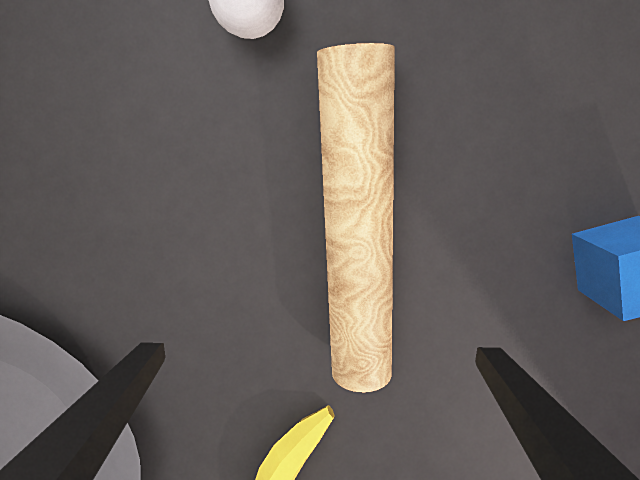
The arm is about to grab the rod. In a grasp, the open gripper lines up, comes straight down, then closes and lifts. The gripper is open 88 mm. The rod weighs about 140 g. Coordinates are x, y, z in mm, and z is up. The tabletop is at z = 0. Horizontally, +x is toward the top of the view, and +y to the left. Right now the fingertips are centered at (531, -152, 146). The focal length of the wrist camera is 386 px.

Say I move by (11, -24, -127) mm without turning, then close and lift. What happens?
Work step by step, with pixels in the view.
Open fingertips: (288, 208) and (438, 210)
Their height above the table: 18 mm
Way in: clear.
The fingers overlap it by 22 mm from their tips.
Width at the pads: 39 mm
Once gripped, the pads press on it head-on.
Weight: about 140 g
Center of mass: (358, 232), 13 mm horizontally from the middle of where it's gripped
The pads can hold that.
Answer: It's held firmly, and lifts cleanly.

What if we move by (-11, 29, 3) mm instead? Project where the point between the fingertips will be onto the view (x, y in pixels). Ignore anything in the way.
(217, 391)

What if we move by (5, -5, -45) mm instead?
(334, 273)
